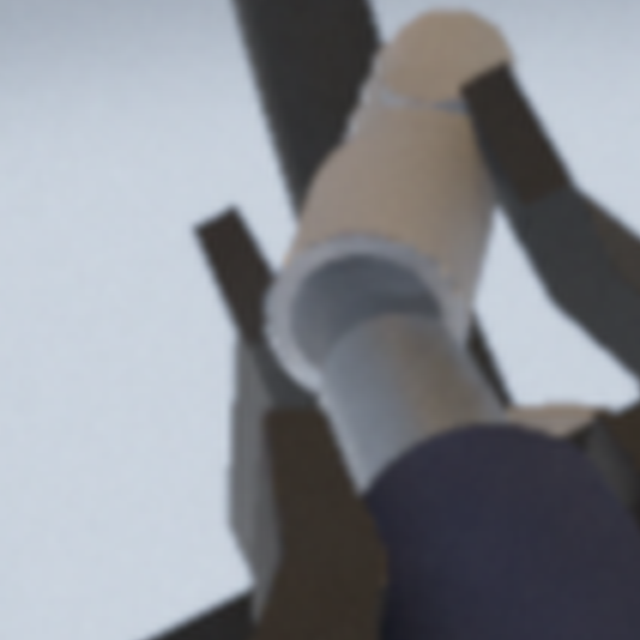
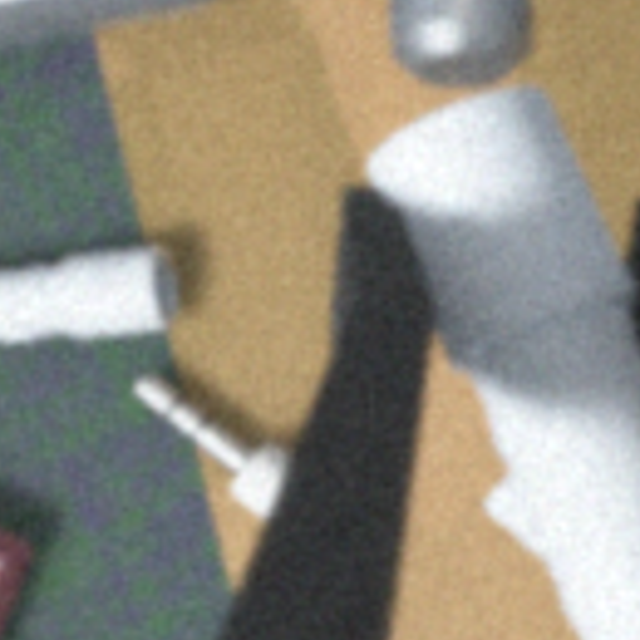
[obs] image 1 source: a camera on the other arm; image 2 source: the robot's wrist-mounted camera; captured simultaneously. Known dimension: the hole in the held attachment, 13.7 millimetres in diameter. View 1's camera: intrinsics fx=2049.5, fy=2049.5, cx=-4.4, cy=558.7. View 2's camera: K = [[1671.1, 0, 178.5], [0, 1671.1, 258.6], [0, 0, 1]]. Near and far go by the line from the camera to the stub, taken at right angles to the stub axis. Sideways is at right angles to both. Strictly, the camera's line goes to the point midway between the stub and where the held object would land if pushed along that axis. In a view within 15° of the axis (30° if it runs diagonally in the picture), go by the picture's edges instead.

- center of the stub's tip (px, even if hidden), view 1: (391, 375)
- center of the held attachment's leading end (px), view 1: (365, 323)
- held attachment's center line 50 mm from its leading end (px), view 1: (443, 87)
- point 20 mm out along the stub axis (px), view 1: (351, 298)
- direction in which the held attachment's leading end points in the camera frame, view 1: [-0.30, 0.59, -0.75]
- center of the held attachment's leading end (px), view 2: (455, 131)
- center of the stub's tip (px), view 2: (462, 70)
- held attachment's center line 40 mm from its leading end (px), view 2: (634, 542)
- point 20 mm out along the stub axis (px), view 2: (468, 281)
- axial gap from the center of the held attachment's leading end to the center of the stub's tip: 4.5 mm
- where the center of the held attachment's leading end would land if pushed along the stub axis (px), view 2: (454, 85)
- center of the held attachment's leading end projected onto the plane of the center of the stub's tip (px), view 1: (374, 341)
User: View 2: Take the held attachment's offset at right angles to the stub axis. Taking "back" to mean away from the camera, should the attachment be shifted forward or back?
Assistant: forward
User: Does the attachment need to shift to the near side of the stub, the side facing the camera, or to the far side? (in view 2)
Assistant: near
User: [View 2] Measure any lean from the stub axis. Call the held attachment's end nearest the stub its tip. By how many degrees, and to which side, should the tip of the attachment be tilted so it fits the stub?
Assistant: 21° to the right
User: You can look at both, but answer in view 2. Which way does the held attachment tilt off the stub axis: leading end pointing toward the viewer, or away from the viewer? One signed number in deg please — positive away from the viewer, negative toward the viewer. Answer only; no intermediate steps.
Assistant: -6
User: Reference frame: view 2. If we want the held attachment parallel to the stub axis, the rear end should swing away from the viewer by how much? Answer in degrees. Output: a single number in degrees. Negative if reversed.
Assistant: -6
